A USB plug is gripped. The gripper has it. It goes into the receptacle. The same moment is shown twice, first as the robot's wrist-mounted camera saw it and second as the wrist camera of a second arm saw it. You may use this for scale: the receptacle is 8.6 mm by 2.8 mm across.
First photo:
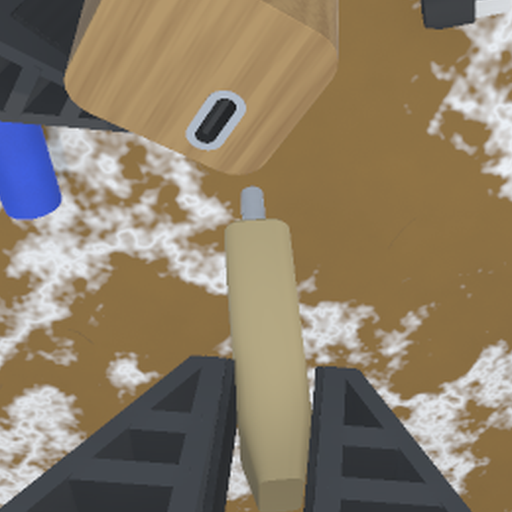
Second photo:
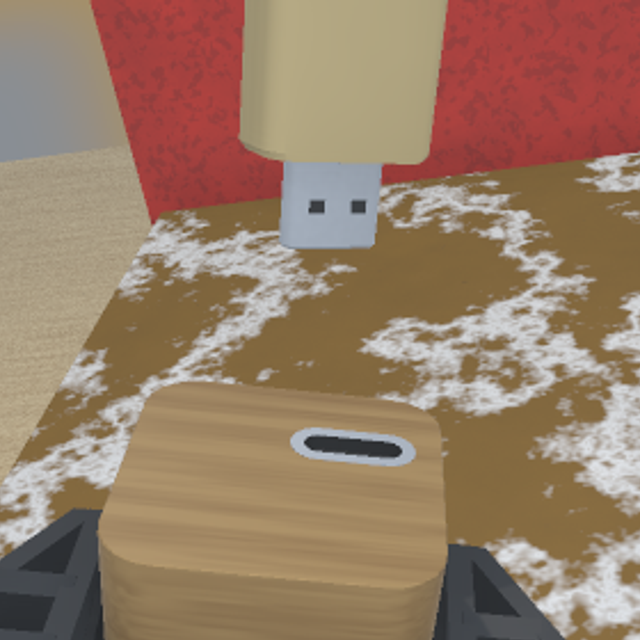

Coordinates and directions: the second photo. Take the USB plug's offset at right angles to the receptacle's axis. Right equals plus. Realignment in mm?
3.7 mm

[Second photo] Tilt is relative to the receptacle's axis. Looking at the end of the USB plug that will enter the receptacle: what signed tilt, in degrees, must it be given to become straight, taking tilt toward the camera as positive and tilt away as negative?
-9°

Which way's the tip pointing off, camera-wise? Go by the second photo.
Toward the camera.

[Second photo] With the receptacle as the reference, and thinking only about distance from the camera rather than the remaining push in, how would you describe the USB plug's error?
Further from the camera than the target

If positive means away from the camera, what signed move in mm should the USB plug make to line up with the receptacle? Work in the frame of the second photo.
-4.4 mm
